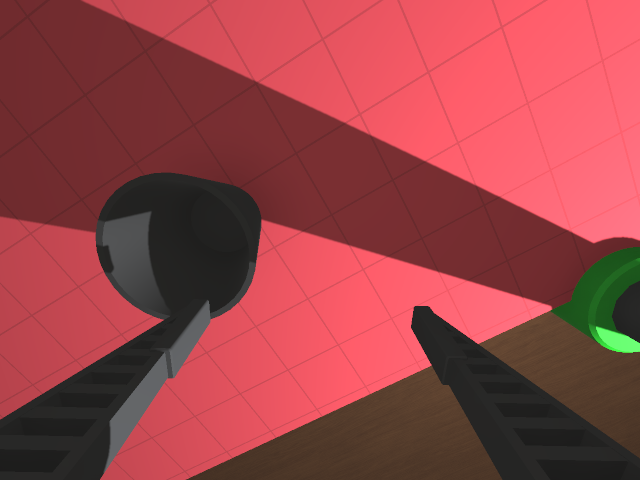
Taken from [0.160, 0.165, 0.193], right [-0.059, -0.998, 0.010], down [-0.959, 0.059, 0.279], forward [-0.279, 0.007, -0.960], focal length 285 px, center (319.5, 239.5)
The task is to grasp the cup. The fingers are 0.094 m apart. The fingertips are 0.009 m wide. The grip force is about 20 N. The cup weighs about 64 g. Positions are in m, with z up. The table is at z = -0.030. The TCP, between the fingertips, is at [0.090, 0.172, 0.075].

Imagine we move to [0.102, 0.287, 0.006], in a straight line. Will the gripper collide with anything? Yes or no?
Yes
